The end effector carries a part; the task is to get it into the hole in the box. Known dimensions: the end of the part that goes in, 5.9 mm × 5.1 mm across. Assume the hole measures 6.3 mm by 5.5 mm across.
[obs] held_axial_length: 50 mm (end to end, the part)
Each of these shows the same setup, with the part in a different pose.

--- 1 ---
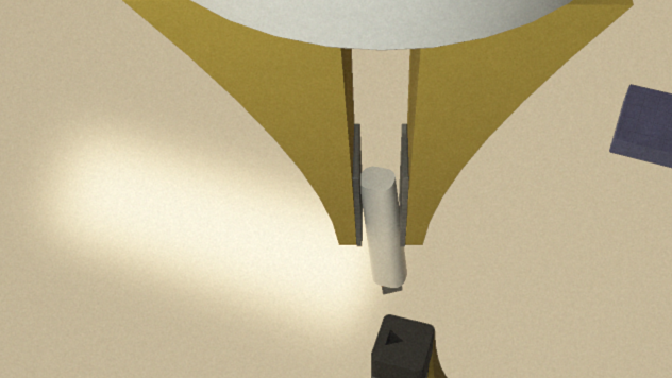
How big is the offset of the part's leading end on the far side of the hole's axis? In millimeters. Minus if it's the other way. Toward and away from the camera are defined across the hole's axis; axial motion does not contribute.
-0.8
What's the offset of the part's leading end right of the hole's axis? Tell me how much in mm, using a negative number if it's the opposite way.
-1.0
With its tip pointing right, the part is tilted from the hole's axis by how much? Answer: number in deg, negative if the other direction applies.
4.5
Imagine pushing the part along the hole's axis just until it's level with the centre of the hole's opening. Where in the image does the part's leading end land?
(389, 340)

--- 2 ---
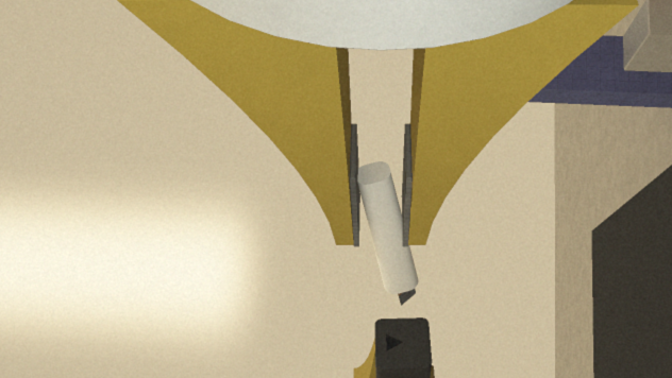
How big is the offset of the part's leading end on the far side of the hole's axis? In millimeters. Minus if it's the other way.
0.4
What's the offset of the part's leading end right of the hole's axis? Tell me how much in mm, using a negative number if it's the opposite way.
3.3
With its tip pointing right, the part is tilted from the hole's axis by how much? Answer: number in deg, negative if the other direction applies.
10.1
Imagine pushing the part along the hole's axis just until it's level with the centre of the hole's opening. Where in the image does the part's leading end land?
(402, 341)

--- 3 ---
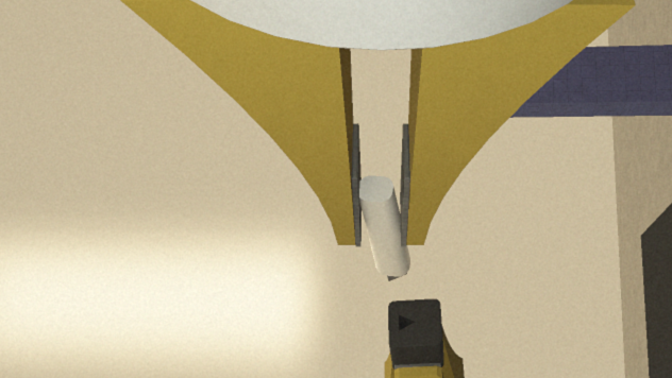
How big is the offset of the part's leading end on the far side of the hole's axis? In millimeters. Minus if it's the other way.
-1.6
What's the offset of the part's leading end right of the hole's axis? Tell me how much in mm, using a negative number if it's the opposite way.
-0.7
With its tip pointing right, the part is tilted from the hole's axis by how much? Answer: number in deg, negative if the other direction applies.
2.5
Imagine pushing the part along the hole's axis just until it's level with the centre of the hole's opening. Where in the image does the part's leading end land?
(402, 326)

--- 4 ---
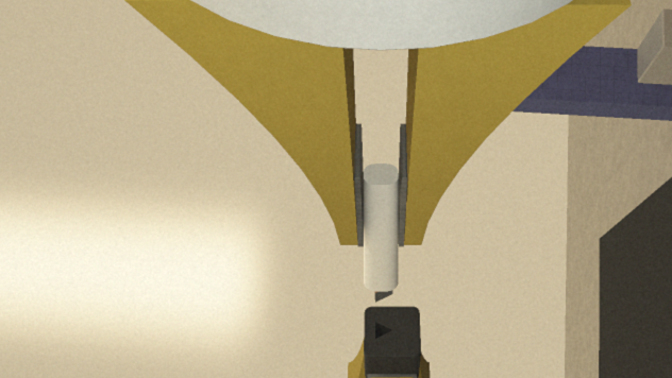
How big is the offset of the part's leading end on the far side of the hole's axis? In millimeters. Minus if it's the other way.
0.0
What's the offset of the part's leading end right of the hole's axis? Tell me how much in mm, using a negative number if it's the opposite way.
0.0
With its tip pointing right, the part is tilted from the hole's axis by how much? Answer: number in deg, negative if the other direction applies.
0.0
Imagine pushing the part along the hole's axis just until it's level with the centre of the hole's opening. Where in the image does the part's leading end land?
(381, 330)

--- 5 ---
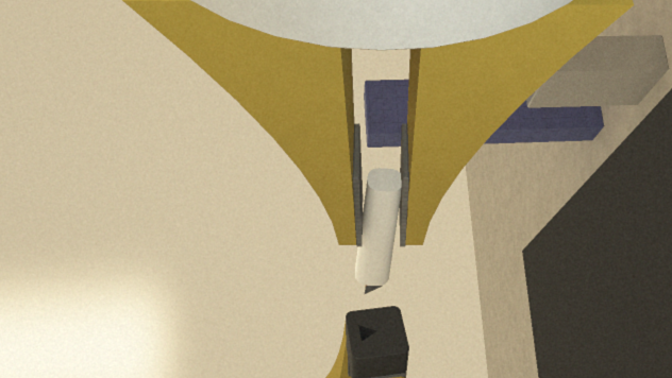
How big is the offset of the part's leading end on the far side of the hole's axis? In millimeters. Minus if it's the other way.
3.4
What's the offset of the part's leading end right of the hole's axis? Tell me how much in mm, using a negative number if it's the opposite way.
1.0
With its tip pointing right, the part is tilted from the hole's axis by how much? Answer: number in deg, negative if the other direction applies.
-3.0
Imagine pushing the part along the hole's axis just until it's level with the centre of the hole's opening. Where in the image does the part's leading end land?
(369, 323)

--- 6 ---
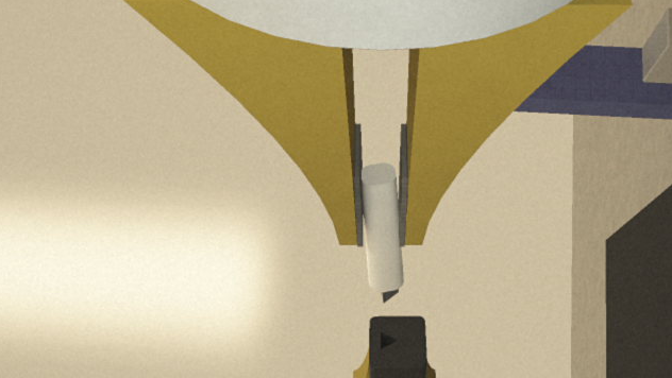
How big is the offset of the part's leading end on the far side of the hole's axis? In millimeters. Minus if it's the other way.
4.0
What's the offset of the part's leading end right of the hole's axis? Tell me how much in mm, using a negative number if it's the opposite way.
0.4
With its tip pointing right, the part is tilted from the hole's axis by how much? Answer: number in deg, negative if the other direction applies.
2.2
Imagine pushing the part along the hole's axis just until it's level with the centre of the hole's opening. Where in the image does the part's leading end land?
(387, 329)

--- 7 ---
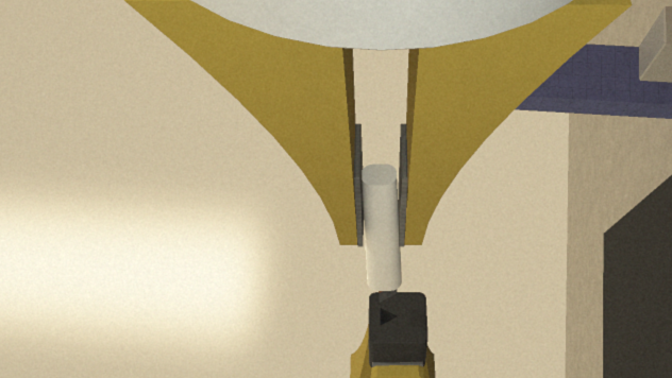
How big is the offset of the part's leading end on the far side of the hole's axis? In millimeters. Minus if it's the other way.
1.2
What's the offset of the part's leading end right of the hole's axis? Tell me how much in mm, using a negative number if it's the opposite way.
-0.3
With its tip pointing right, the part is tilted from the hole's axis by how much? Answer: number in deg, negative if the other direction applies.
1.9
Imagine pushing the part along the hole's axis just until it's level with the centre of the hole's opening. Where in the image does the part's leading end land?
(385, 313)

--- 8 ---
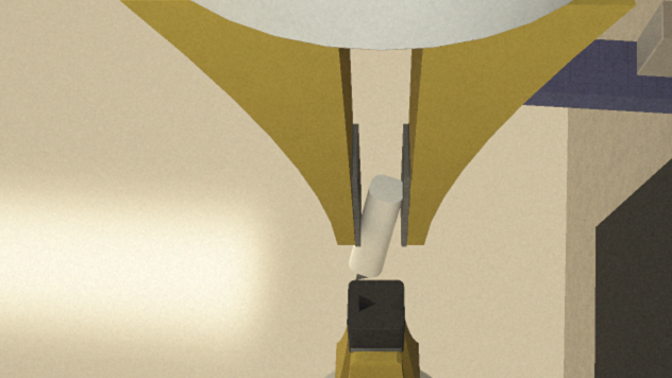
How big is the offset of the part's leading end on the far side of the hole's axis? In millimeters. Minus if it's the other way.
2.3
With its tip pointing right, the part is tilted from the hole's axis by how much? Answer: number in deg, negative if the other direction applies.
-6.9
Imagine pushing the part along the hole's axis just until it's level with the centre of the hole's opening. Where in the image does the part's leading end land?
(364, 297)
